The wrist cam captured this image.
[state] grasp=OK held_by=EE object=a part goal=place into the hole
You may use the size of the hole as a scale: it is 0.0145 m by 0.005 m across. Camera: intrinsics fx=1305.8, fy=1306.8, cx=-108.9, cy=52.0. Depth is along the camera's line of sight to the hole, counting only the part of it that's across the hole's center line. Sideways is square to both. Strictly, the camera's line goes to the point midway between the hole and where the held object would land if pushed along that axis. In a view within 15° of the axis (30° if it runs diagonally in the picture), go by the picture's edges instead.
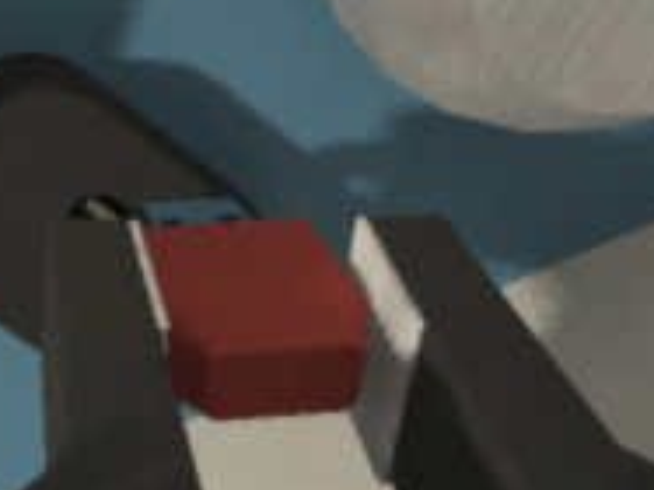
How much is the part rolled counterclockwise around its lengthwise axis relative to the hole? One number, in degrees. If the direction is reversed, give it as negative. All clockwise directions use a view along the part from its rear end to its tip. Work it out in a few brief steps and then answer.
Across its tip, its midline runs from [121, 222] to [249, 214]
Matched to the hole, that would run from [138, 184] to [230, 251]
So it's rolled about 40° counterclockwise
=> 40

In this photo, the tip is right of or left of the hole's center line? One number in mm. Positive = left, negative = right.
-6.5

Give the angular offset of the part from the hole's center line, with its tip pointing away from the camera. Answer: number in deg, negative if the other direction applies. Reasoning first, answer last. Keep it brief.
Tip at [185, 218]
20 mm back along its center line: [251, 327]
If it were straight, that would be at [248, 325]
The difference has a component of 3.5 px away from the camera
At about 8.8 px/mm, that's 3.5 / 8.8 = 0.4 mm
Its rear end leans asin(0.4 / 20) = 1° that way, so its tip points towards the camera
=> -1

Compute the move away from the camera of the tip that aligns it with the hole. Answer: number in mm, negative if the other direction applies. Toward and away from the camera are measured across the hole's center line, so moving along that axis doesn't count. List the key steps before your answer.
Tip at [185, 218], hole at [126, 233]
Gap along the axis ≈ 8.0 mm
Pushed straight in, it lands at [164, 183]
Its miss has a component of 27.4 px towards the camera
Scale that way ≈ 7.58 px/mm
Offset = 27.4 / 7.58 = 3.6 mm
=> 3.6

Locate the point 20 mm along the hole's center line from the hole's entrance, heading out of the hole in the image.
[176, 334]

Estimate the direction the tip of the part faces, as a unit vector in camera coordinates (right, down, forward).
[-0.10, -0.39, 0.92]

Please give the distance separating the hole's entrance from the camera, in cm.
15.2 cm
